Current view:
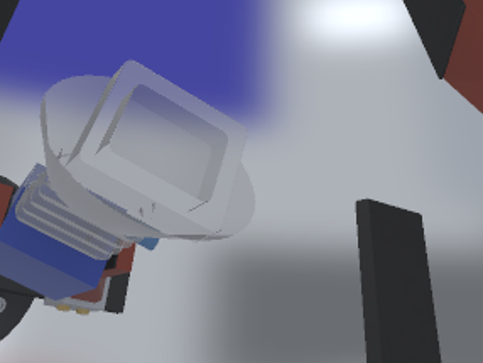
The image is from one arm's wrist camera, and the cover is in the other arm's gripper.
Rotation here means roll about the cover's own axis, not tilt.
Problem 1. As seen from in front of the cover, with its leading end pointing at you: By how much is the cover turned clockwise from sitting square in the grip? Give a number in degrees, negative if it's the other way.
14

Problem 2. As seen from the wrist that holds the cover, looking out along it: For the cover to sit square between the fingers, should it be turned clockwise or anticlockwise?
clockwise

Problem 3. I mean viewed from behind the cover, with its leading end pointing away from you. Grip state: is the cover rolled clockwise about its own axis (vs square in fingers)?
no
